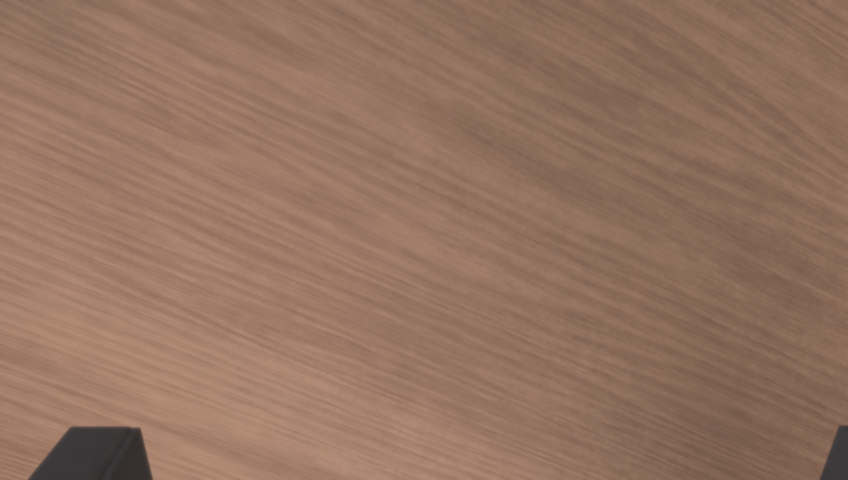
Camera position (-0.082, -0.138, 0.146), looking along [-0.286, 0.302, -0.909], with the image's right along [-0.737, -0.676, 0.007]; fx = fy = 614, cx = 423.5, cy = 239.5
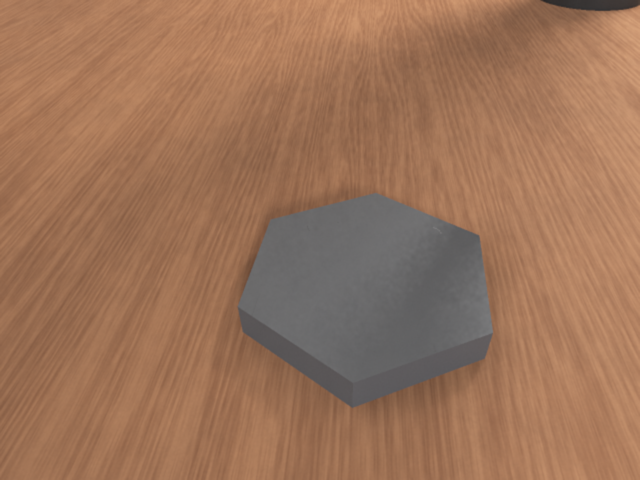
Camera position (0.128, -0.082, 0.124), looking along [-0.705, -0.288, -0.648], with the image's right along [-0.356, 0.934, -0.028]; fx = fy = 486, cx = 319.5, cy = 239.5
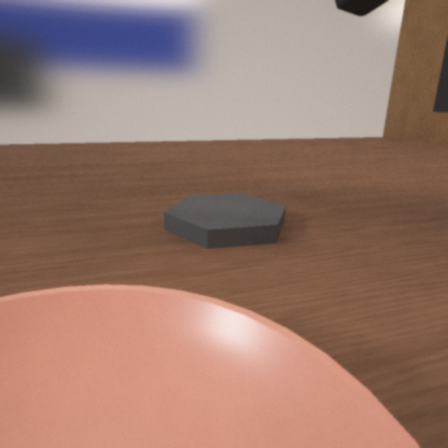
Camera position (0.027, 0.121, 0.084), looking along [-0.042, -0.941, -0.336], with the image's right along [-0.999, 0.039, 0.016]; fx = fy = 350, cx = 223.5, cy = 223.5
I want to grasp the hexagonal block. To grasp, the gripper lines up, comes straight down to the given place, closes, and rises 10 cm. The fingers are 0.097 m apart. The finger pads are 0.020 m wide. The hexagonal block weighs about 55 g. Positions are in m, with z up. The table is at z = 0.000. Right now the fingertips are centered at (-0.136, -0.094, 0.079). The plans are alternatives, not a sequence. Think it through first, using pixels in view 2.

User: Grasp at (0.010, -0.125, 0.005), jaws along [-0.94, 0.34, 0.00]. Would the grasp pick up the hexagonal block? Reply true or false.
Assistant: Open fingertips: (230, 352) and (407, 202)
Their height above the table: 0.005 m
Way in: clear.
The fingers overlap it by 0.007 m from their tips.
Width at the pads: 0.075 m
Once gripped, the pads press on it head-on.
Weight: about 55 g
Center of mass: (366, 281), 0.015 m horizontally from the middle of where it's gripped
The pads can hold that.
Answer: true

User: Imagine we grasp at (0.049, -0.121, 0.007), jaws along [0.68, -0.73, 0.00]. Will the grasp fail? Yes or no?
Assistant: Open fingertips: (133, 409) and (443, 300)
Their height above the table: 0.007 m
Way in: a finger hits the hexagonal block at (463, 311).
Answer: Yes

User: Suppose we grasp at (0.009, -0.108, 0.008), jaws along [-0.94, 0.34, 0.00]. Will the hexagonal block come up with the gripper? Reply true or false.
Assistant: Open fingertips: (281, 360) and (449, 204)
Their height above the table: 0.008 m
Way in: clear.
The fingers overlap it by 0.005 m from their tips.
Width at the pads: 0.075 m
Once gripped, the pads press on it head-on.
Weight: about 55 g
Center of mass: (366, 281), 0.001 m horizontally from the middle of where it's gripped
The pads can hold that.
Answer: true
